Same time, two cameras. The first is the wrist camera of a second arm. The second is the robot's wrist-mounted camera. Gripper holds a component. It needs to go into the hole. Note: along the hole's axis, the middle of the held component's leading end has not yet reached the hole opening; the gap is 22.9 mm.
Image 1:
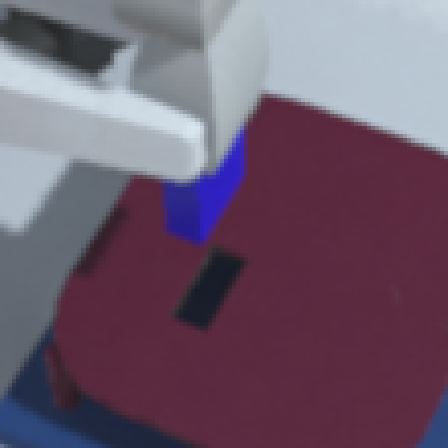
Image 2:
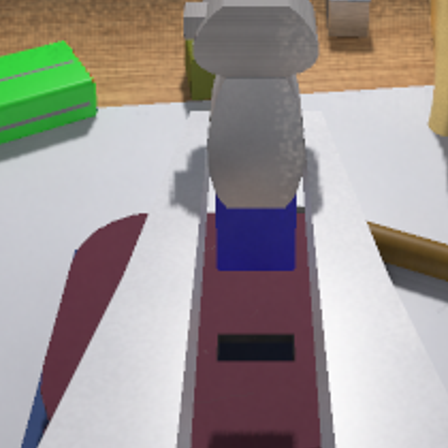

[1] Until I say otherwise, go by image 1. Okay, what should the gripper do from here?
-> It's lined up and straight, so push it straight in.
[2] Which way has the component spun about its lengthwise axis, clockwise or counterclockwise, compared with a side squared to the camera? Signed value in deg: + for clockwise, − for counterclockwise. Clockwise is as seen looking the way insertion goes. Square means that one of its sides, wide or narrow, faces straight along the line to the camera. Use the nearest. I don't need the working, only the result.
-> 29
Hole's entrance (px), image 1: [209, 287]
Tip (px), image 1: [205, 204]
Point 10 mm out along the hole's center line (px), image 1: [208, 252]
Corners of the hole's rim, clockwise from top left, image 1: [213, 245], [247, 259], [206, 330], [171, 316]
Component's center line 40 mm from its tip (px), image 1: [197, 29]
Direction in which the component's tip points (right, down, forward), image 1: [0.06, 0.63, 0.78]
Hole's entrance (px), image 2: [256, 347]
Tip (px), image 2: [256, 260]
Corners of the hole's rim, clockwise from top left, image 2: [219, 335], [292, 335], [294, 360], [217, 360]
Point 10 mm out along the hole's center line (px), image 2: [256, 310]
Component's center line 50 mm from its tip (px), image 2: [256, 37]
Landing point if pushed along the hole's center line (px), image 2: [256, 347]
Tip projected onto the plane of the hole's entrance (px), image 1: [209, 287]
